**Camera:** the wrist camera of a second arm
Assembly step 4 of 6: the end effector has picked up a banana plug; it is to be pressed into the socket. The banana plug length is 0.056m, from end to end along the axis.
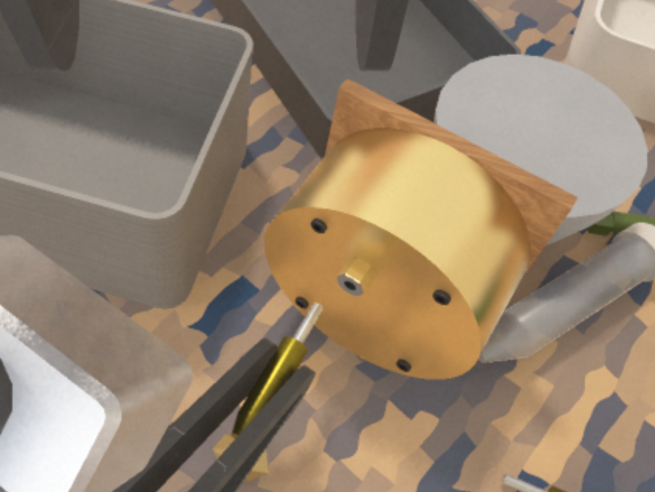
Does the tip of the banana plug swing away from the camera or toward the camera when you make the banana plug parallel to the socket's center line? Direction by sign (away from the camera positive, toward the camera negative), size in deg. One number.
-1
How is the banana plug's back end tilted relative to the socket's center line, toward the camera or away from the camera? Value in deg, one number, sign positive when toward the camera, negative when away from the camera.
+1
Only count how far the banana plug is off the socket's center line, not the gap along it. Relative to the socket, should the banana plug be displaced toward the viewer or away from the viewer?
Toward the viewer
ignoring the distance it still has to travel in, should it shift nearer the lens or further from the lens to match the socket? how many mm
nearer the lens, 18.4 mm
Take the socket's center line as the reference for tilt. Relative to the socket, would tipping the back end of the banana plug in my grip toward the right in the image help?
No
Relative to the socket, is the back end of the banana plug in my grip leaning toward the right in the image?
Yes
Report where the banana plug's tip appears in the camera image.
(318, 305)
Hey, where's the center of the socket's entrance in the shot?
(349, 285)
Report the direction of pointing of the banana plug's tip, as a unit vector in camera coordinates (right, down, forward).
[0.48, -0.71, 0.52]
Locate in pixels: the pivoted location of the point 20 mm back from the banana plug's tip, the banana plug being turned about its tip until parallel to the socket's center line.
(288, 348)
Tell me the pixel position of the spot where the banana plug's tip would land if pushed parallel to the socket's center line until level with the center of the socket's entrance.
(323, 298)
